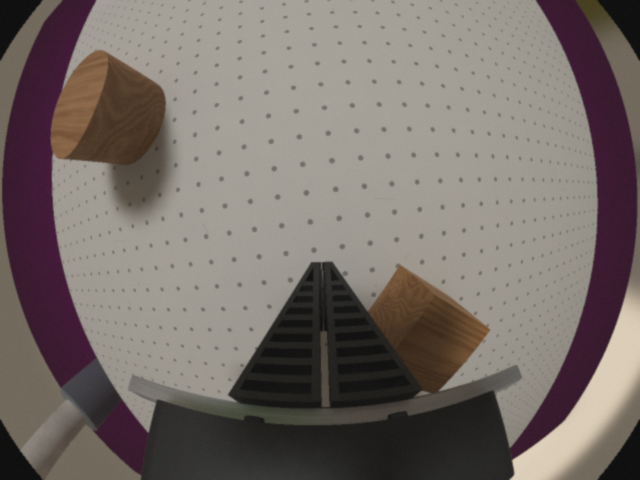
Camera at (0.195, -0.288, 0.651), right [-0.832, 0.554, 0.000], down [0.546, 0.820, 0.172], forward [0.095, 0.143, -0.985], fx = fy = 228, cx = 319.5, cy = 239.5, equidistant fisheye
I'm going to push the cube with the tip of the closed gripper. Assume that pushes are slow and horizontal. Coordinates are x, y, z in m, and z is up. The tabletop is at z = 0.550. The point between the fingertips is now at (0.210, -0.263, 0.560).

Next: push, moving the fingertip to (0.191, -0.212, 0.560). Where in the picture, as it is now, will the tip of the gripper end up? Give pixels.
(412, 329)

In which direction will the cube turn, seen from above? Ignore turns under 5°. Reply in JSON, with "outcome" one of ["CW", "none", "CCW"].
{"outcome": "CCW"}

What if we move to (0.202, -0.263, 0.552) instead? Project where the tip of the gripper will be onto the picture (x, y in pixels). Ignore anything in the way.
(336, 256)

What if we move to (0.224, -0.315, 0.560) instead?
(225, 187)
